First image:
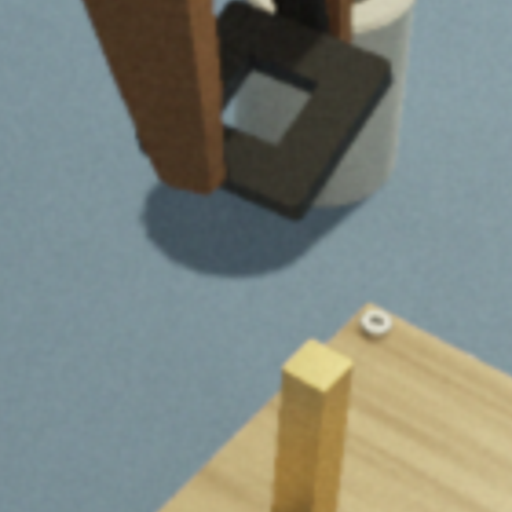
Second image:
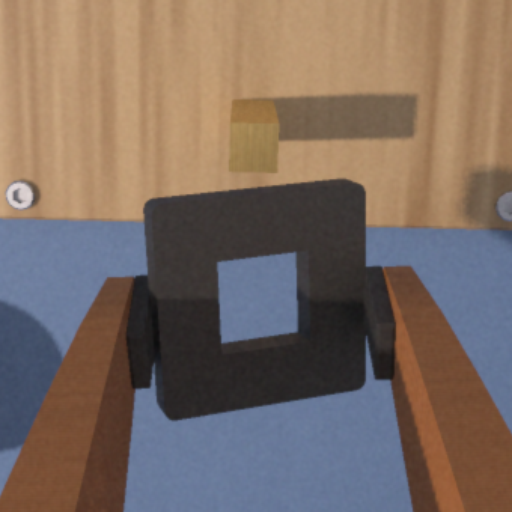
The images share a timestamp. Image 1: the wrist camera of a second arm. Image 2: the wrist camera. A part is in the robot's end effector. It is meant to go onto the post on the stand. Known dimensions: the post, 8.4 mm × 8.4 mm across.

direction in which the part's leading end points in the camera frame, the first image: [0.18, 0.53, 0.83]
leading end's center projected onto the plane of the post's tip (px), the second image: (251, 223)
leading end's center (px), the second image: (253, 294)
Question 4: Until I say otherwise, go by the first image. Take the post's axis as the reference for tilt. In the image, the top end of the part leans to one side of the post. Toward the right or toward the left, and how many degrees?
Toward the left, 9°
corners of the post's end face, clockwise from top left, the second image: (230, 122), (279, 123), (277, 173), (229, 171)
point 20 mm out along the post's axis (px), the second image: (255, 166)
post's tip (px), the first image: (317, 364)
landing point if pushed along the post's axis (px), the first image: (253, 329)
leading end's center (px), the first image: (266, 115)
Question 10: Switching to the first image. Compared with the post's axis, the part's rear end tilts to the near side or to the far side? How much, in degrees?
17 degrees to the near side
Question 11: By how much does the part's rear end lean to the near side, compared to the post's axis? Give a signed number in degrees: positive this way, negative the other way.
17
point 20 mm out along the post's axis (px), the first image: (326, 276)
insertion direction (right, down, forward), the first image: [-0.01, 0.75, 0.66]
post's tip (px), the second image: (253, 148)
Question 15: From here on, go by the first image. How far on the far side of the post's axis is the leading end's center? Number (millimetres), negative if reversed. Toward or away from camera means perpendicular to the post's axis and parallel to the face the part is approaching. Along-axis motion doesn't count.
7.0
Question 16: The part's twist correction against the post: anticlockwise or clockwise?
The twist correction is clockwise.
